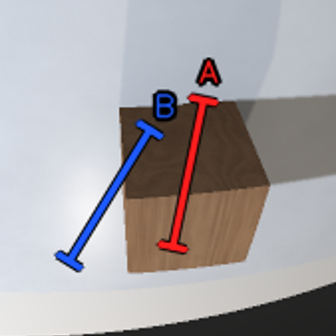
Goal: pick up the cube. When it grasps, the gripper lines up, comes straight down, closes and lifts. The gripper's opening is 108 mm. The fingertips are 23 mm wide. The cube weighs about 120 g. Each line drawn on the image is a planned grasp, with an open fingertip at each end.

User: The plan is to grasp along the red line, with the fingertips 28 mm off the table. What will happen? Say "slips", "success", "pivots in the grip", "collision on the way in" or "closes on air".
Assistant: success
